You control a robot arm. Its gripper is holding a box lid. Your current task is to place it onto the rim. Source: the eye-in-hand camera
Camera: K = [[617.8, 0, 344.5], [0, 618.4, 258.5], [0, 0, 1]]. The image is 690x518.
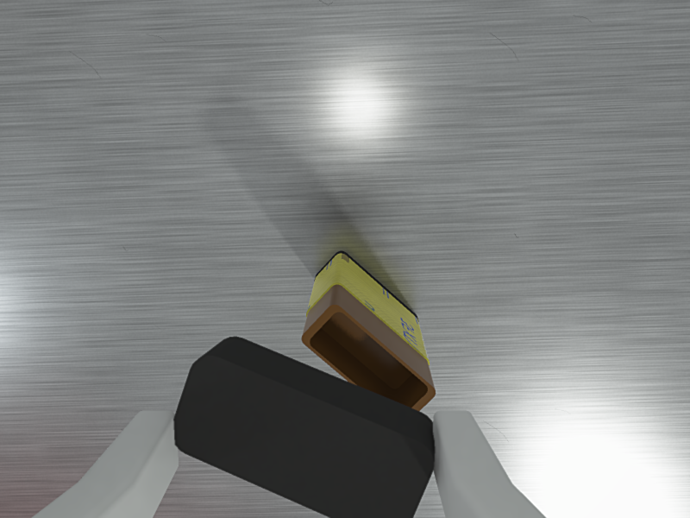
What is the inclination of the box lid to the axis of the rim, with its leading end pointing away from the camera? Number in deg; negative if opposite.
5
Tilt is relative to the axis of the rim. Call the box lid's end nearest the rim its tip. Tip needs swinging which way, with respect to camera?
Toward the camera.
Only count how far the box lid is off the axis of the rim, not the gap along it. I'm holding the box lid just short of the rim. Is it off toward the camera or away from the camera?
It's off toward the camera.
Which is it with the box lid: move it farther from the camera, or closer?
Move it farther from the camera, 16.6 mm.
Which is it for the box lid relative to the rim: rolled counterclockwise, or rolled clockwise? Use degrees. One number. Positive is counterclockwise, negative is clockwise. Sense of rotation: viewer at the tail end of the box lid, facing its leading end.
22
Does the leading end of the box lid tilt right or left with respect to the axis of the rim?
Right
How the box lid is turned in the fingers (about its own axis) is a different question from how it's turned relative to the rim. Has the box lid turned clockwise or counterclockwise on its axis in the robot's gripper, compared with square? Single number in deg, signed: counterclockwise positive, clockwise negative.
-20
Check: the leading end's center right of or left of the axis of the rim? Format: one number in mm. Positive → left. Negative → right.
14.4
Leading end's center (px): [313, 418]
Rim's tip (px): [369, 366]
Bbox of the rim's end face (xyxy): [298, 301, 439, 427]
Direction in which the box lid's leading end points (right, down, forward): [0.17, -0.14, 0.98]
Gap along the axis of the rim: 68.6 mm
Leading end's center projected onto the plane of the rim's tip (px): [328, 317]
